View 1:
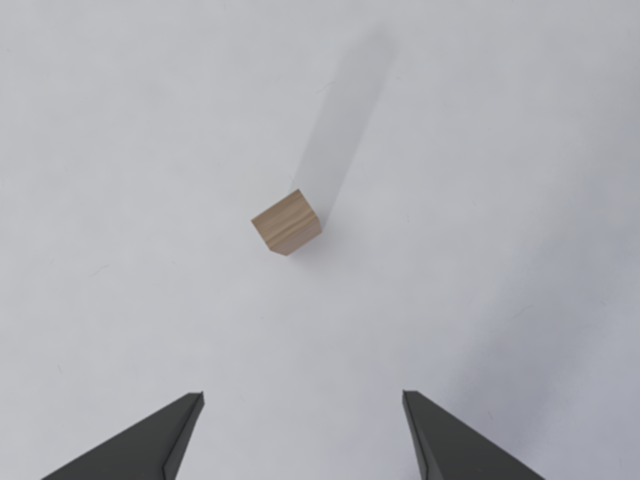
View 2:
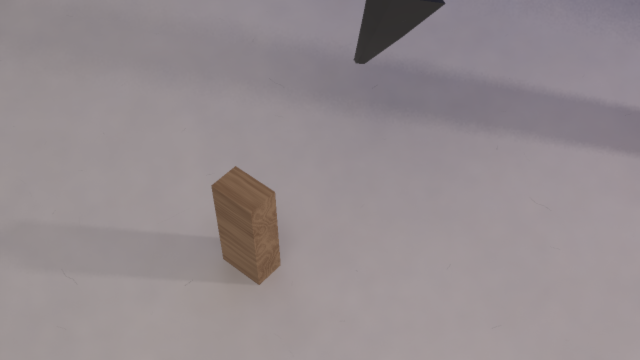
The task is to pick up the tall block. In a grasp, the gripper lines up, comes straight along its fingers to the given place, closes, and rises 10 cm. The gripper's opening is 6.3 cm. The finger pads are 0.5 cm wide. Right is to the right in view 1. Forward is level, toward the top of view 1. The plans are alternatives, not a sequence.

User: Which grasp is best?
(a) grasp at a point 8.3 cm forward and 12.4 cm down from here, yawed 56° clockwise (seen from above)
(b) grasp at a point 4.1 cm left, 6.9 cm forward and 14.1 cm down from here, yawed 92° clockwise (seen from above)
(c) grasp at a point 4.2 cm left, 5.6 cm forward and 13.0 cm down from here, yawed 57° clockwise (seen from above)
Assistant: (a)

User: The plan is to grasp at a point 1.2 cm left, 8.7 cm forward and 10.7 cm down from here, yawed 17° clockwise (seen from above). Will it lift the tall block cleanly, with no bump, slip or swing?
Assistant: No
